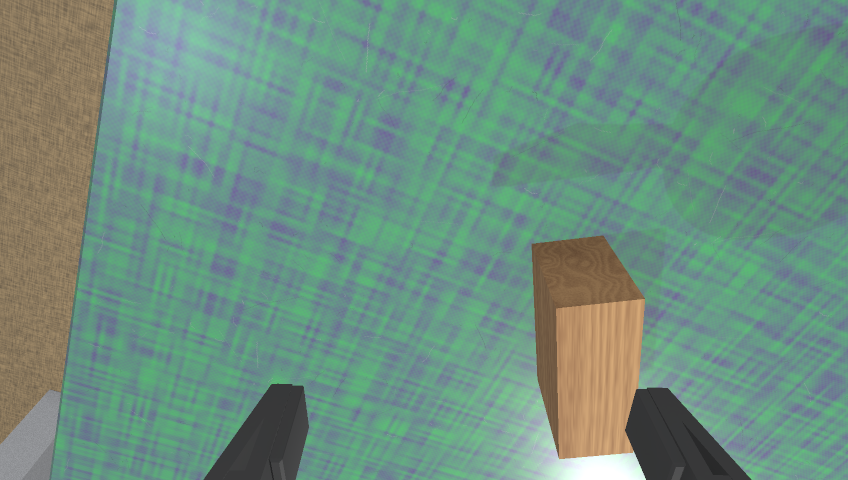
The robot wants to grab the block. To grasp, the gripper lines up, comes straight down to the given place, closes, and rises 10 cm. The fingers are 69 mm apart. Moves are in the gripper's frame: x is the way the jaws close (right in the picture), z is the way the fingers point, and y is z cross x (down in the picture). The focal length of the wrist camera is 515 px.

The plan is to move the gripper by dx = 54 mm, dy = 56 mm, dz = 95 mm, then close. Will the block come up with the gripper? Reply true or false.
true
